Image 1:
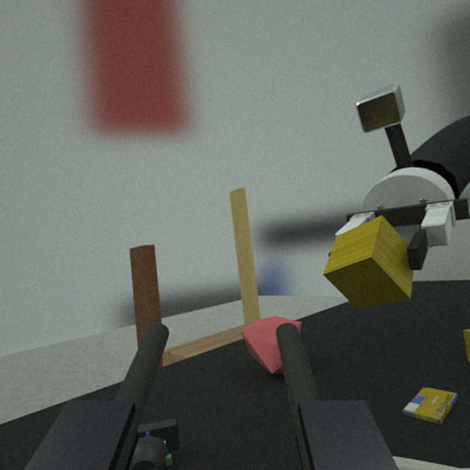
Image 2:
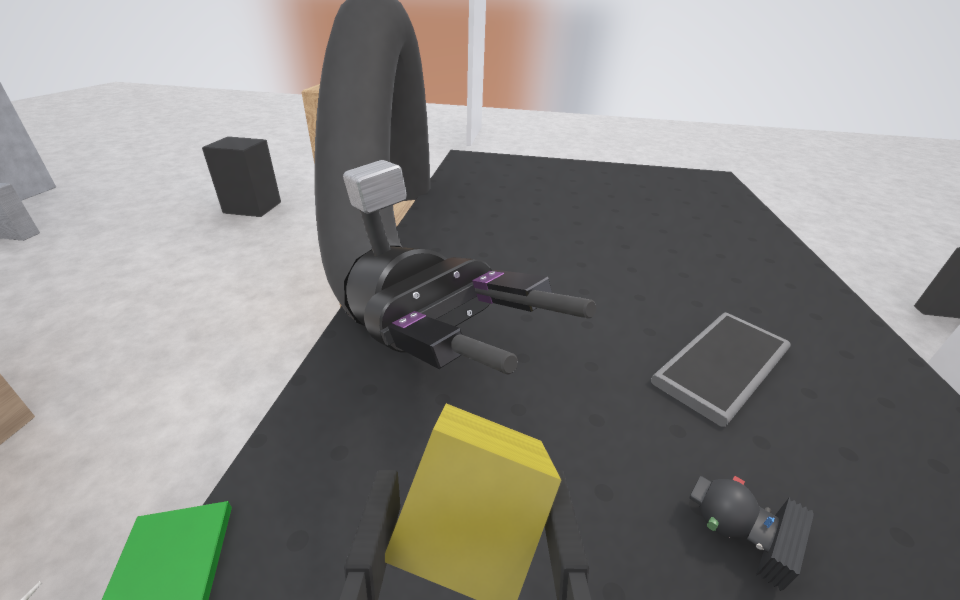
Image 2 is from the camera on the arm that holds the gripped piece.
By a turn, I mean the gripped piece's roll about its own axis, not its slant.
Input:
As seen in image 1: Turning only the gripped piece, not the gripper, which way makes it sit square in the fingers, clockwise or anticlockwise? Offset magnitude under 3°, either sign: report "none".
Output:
Clockwise
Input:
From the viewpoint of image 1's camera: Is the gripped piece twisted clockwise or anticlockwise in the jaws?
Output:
Anticlockwise
